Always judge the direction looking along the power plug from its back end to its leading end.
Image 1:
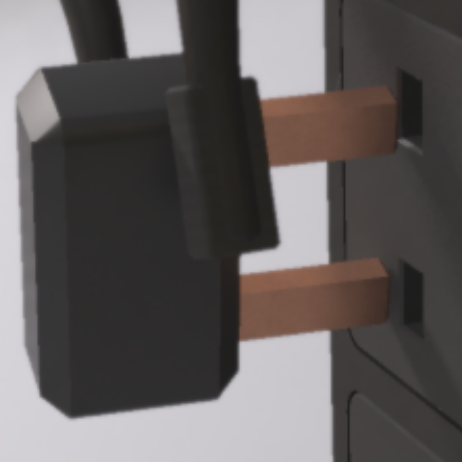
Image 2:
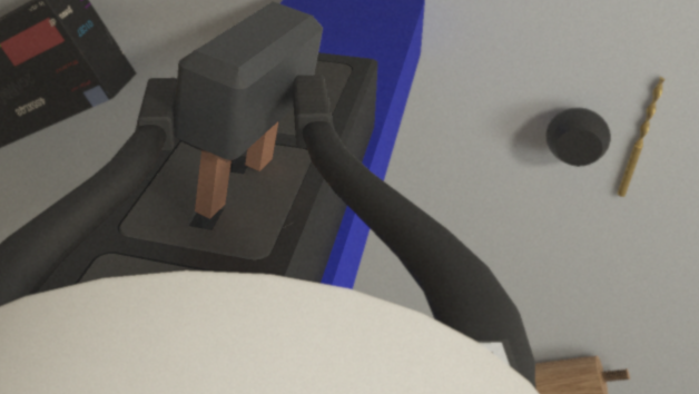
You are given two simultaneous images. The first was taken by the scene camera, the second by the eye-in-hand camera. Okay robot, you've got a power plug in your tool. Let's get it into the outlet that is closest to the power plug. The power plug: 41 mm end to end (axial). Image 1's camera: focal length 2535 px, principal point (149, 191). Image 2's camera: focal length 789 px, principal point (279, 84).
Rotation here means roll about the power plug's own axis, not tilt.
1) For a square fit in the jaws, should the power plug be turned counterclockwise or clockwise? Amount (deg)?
30° counterclockwise
